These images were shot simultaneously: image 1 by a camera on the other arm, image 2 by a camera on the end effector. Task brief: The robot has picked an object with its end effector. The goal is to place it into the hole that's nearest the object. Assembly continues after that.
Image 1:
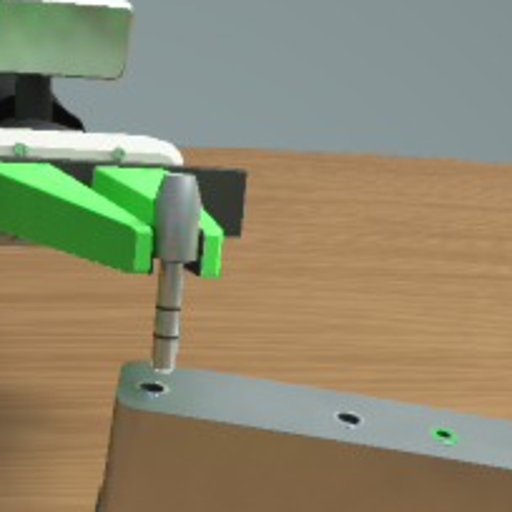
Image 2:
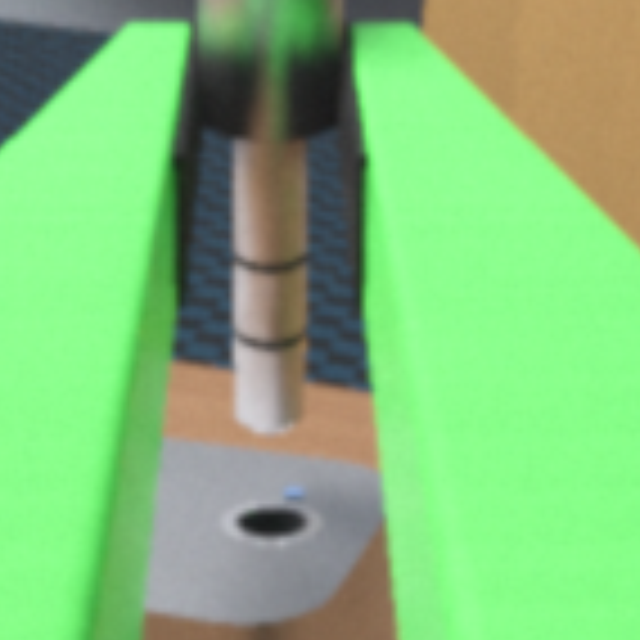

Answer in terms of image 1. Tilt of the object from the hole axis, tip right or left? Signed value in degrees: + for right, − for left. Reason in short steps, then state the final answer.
Tip at (162, 370)
50 mm back along its center line: (179, 179)
If it were straight, that would be at (190, 185)
The difference has a component of 11.6 px left
At about 4.03 px/mm, that's 11.6 / 4.03 = 2.9 mm
Its tail end leans asin(2.9 / 50) = 3° that way, so its tip points right
Answer: 3

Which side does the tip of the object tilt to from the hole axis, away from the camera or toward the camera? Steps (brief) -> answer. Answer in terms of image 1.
If it were straight, the object would be seen about 68° from end-on
It's seen about 76° from end-on
Its tail end leans 76 - 68 = 8° away from the camera, so its tip points toward the camera
Answer: toward

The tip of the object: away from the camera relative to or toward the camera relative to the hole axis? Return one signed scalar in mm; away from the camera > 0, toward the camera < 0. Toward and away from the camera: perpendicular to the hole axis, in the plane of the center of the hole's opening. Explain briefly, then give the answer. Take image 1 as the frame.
Image 1: tip at (162, 370), hole at (152, 387)
Image 2: tip at (270, 421), hole at (271, 522)
Let g be the gap along the axis, d the offset away from image 1's camera, and s the offset to the right in image 1
s ≈ 2.0 mm
In image 1 it looks 4.8 mm out along the axis: 0.92 g + 0.39 d = 4.8
In image 2 it looks 9.0 mm out along the axis: 0.91 g - 0.39 d + 0.14 s = 9.0
Solving: g = 7.4 mm, d = -5.1 mm
Answer: -5.1

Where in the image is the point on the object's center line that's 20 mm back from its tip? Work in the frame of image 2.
(270, 222)

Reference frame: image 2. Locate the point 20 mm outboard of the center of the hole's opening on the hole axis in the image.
(270, 309)

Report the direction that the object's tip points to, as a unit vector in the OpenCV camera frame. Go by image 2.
[0.00, 0.94, 0.33]

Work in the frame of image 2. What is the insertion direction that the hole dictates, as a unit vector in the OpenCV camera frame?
[0.01, 0.98, 0.18]

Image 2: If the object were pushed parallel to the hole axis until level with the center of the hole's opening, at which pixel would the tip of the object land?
(270, 496)

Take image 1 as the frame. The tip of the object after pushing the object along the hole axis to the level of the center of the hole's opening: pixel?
(158, 396)

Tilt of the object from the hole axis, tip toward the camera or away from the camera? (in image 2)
away

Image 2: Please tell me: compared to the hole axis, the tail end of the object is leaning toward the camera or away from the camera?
toward
